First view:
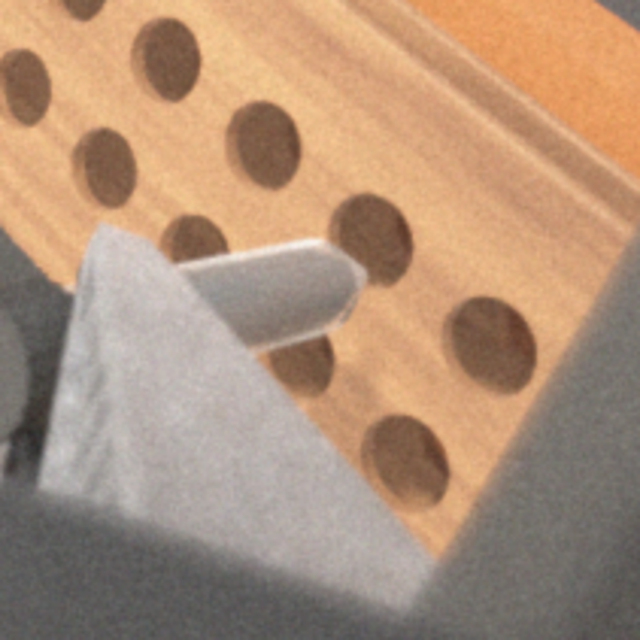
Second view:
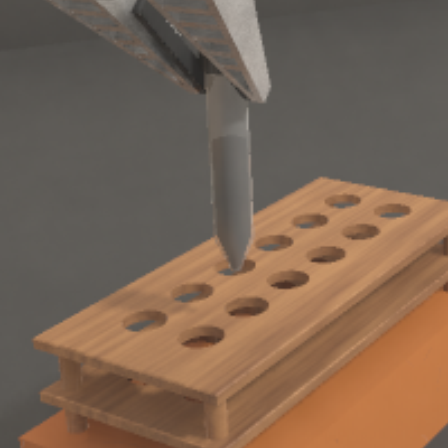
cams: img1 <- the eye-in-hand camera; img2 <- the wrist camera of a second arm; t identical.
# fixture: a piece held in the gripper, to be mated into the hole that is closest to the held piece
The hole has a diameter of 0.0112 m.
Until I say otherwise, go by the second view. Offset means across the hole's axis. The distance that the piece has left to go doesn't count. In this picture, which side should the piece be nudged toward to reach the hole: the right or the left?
It should be nudged toward the right.
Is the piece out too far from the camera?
No
